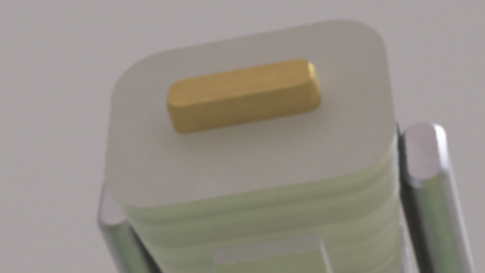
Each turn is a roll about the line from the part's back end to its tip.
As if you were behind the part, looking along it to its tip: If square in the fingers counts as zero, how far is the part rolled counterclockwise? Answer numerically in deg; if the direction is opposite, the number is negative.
-2
